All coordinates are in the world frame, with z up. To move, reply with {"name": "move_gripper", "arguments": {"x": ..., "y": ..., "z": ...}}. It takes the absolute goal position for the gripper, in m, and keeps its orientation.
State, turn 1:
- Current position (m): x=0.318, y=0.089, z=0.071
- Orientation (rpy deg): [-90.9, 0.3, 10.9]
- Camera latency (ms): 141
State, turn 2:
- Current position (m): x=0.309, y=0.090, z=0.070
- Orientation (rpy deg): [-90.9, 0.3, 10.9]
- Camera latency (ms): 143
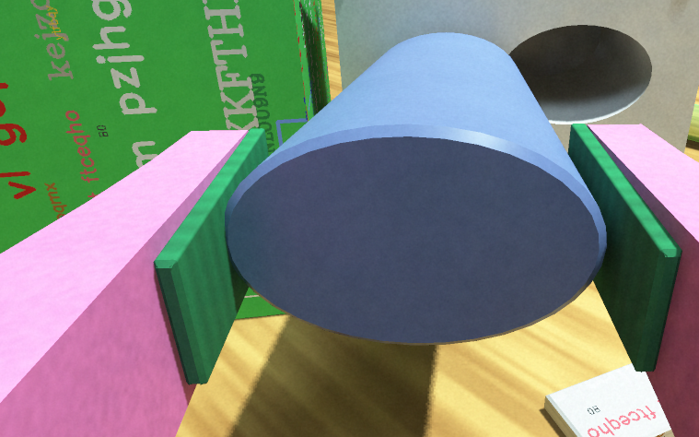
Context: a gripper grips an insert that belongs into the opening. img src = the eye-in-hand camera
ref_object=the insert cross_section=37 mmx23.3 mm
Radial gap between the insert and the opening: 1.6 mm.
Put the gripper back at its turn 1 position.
{"name": "move_gripper", "arguments": {"x": 0.318, "y": 0.089, "z": 0.071}}
